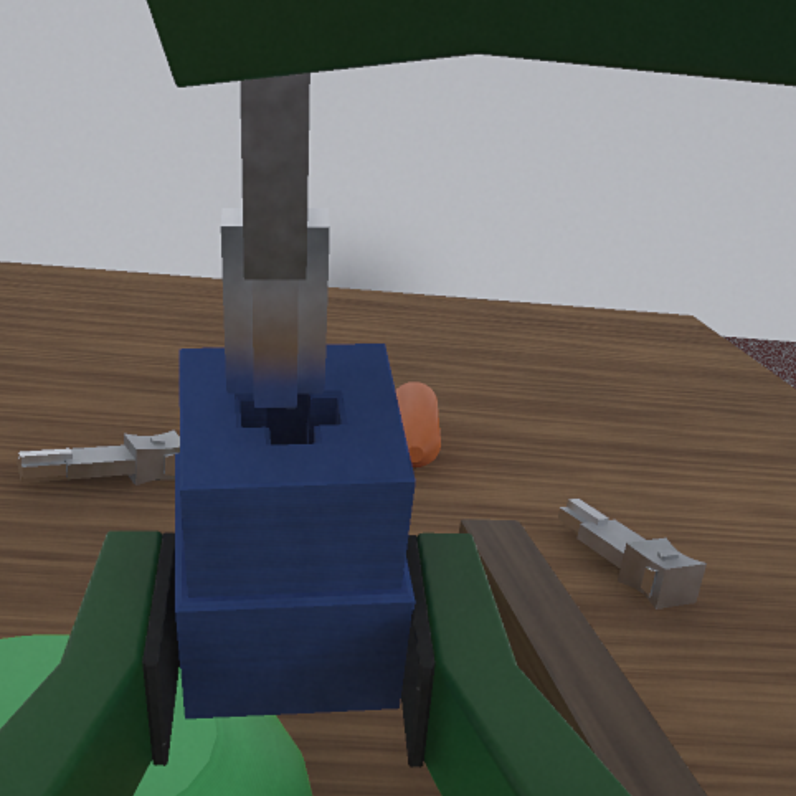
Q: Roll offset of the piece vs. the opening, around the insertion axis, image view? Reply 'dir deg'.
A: cw 4
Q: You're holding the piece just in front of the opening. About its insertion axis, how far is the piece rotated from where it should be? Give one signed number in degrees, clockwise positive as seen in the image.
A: +4°
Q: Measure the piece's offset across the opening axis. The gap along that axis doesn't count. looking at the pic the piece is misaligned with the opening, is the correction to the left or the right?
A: to the right
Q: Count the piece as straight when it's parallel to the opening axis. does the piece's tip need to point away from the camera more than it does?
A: yes
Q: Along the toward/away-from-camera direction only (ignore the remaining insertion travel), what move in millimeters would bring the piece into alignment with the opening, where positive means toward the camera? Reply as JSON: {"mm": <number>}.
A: {"mm": 1.0}
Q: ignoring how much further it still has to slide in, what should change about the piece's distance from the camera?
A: make it closer
